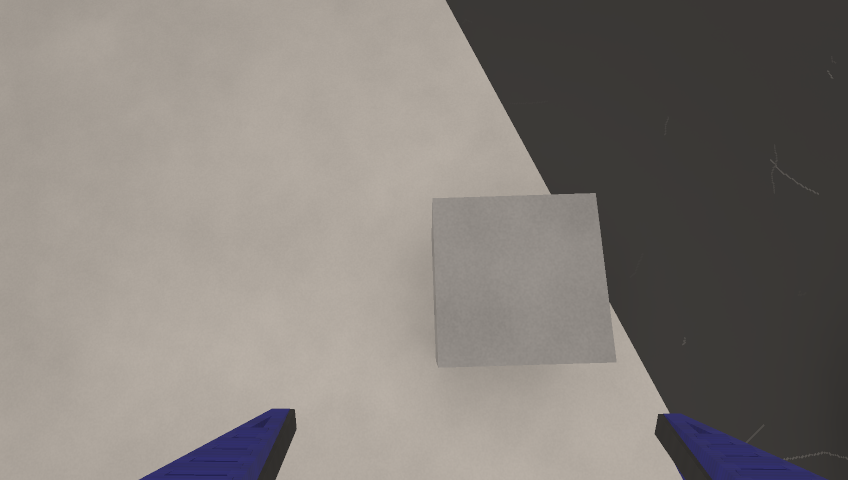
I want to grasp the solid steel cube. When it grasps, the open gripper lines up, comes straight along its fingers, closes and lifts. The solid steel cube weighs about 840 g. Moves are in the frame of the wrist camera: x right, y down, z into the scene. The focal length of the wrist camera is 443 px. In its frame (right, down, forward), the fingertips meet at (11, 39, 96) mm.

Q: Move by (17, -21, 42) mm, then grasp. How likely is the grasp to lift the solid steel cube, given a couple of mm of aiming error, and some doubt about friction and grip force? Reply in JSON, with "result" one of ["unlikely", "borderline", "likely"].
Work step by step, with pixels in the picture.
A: Open fingertips: (388, 298) and (639, 300)
Their height above the table: 31 mm
Way in: clear.
The fingers overlap it by 20 mm from their tips.
Width at the pads: 47 mm
Once gripped, the pads press on it head-on.
Weight: about 840 g
Center of mass: (506, 287)
The pads can hold that.
Answer: {"result": "likely"}

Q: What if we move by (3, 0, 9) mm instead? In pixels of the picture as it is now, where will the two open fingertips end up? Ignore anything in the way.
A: (319, 403) and (647, 407)

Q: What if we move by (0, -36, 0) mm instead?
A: (296, 252) and (656, 254)

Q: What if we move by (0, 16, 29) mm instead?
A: (325, 432) and (601, 435)

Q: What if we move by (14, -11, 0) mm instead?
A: (360, 369) and (720, 373)
